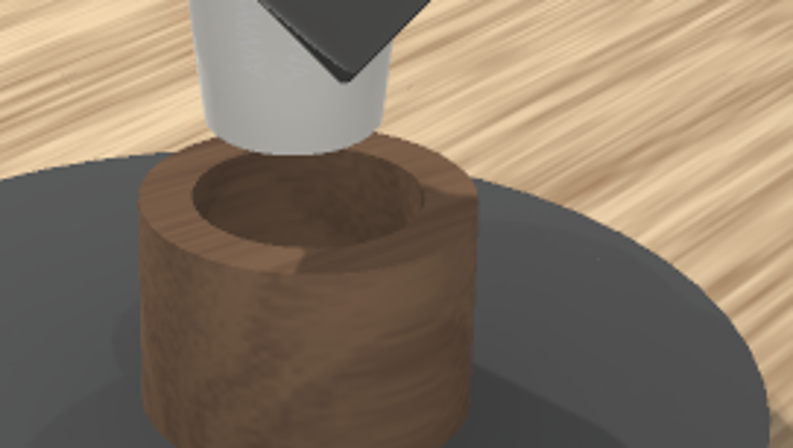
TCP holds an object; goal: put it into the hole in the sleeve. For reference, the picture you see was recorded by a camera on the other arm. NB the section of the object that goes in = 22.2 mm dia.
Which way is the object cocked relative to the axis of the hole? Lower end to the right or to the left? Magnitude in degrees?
right, 1°

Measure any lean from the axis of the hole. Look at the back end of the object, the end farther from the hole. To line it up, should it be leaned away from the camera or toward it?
Away

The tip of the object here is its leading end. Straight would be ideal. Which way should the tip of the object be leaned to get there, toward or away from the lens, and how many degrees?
Toward the lens, 4°

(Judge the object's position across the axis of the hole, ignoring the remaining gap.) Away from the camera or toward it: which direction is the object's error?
Away from the camera.

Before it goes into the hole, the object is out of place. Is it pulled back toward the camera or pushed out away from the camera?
Pushed out
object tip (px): [293, 112]
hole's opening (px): [308, 194]
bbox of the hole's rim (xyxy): [192, 146, 425, 248]
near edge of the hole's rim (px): [308, 248]
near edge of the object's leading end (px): [293, 155]
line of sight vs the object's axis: 63°
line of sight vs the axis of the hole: 64°
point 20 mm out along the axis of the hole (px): [309, 44]

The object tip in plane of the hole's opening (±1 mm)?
no
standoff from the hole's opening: 9.1 mm
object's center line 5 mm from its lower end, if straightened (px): [294, 75]
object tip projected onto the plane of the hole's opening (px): [293, 179]
